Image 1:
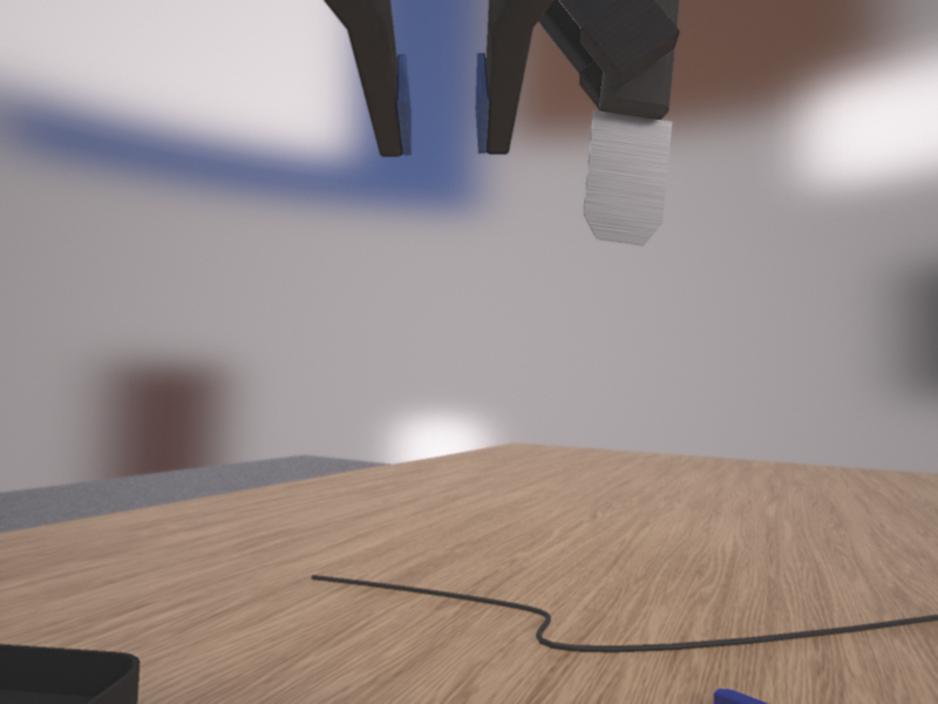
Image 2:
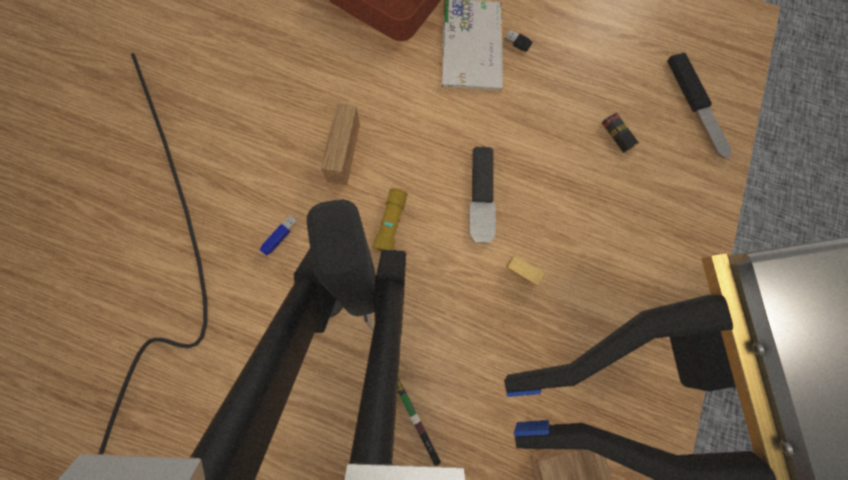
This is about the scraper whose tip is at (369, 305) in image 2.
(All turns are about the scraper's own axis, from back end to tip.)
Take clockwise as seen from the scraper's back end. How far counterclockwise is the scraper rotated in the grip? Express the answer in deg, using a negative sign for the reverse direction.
15

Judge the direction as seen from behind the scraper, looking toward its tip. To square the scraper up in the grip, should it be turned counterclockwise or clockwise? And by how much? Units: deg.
clockwise, 15°

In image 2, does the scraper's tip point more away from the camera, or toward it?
away

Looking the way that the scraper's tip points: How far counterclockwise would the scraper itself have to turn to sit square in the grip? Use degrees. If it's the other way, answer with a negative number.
-15
